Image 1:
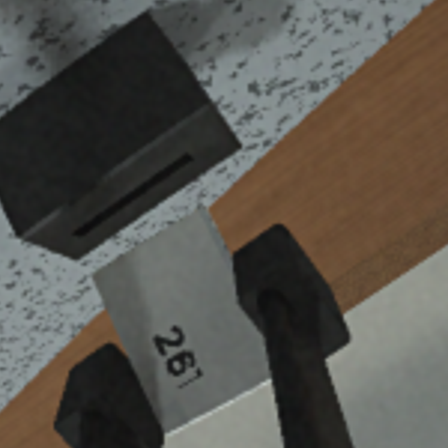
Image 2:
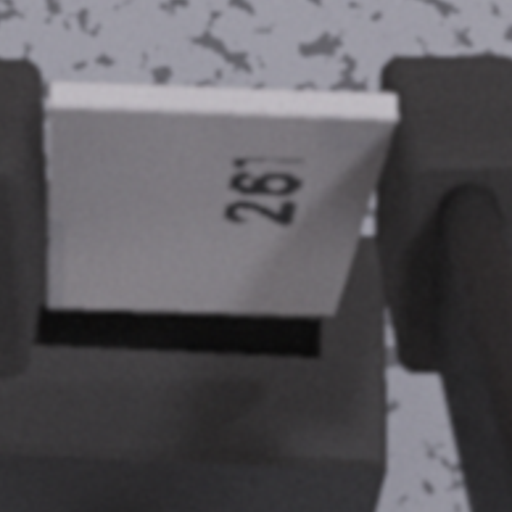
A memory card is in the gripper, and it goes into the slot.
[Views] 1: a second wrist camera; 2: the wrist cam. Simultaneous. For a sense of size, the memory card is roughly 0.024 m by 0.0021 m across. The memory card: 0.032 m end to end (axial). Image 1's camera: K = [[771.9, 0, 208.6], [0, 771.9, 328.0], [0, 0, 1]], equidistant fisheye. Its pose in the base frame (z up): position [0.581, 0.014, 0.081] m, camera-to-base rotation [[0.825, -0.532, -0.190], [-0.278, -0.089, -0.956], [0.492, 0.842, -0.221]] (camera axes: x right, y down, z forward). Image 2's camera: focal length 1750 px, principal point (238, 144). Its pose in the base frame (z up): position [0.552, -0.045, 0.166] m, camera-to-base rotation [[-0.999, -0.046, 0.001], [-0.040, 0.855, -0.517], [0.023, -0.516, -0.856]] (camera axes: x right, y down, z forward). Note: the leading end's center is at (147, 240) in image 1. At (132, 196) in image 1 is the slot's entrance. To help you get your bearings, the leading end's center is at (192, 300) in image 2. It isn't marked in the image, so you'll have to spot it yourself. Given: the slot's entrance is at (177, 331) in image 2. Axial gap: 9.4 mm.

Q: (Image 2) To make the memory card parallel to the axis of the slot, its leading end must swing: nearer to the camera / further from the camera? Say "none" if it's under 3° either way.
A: none
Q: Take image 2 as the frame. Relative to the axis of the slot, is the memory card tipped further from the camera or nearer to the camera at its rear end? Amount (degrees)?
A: 0.3° nearer
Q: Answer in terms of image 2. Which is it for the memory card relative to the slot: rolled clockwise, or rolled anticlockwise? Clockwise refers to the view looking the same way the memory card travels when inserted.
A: Anticlockwise
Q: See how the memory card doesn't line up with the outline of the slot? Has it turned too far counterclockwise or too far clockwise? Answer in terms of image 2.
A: counterclockwise
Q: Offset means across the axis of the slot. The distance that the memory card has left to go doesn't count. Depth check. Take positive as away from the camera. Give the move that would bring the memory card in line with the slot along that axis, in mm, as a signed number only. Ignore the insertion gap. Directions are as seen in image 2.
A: +1.5
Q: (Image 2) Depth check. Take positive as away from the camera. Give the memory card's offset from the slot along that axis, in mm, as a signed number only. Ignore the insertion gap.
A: -1.5
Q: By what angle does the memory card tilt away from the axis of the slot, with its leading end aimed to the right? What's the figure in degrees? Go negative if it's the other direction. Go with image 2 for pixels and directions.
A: -3.9
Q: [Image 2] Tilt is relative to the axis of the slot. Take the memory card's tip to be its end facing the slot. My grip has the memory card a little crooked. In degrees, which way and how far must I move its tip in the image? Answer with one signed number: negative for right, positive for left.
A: -3.9°
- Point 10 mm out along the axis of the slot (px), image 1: (158, 240)
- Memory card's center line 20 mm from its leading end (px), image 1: (196, 341)
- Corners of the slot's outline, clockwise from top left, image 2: (34, 304), (322, 318), (321, 359), (30, 345)
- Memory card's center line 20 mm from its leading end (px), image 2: (210, 184)
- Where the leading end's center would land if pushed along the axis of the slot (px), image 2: (192, 347)
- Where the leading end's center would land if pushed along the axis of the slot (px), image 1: (122, 198)
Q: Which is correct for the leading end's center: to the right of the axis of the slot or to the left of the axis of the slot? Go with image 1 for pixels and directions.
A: Left
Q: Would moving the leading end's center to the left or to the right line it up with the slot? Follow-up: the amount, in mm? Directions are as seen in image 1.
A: 1.7 mm right
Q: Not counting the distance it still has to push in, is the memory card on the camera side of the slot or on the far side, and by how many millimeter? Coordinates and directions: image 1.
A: On the camera side, 1.1 mm.
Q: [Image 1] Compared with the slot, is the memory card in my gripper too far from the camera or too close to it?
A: It's too close to the camera.
